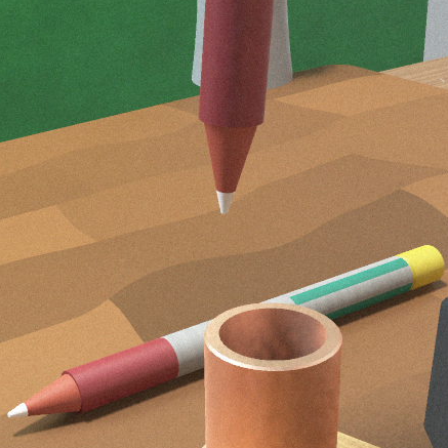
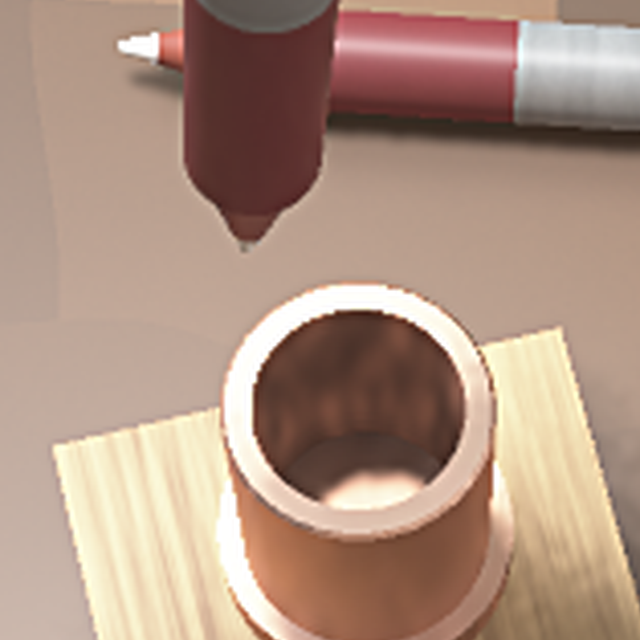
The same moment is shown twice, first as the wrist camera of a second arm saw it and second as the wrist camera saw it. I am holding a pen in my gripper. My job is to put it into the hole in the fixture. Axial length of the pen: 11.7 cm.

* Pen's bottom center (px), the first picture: [224, 212]
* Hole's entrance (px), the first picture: [272, 333]
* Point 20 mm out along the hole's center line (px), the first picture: [274, 216]
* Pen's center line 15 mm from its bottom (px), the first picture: [231, 112]
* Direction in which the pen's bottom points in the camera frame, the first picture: [-0.04, 0.91, 0.40]
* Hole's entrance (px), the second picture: [358, 407]
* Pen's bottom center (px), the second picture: [247, 247]
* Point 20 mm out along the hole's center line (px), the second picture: [351, 295]
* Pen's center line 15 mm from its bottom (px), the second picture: [253, 145]
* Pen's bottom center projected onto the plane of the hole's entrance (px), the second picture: [264, 373]
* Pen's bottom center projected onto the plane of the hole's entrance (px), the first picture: [225, 340]
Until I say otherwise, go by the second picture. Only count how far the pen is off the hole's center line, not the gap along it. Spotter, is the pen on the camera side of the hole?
No
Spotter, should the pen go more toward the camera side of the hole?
Yes
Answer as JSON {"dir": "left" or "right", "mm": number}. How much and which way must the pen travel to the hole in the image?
{"dir": "right", "mm": 7.0}
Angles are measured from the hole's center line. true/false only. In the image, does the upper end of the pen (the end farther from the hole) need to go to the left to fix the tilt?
true
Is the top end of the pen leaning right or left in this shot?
Right.
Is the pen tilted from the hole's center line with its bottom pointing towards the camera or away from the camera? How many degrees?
1° away
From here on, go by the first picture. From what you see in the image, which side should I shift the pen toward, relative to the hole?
The right
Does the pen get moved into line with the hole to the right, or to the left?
right
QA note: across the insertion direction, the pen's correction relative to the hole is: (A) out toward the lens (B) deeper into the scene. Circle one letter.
B
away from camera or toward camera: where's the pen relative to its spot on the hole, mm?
toward camera, 2.7 mm
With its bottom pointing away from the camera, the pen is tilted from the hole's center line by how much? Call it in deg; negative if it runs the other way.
-3
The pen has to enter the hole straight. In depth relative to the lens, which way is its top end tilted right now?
Away from the lens
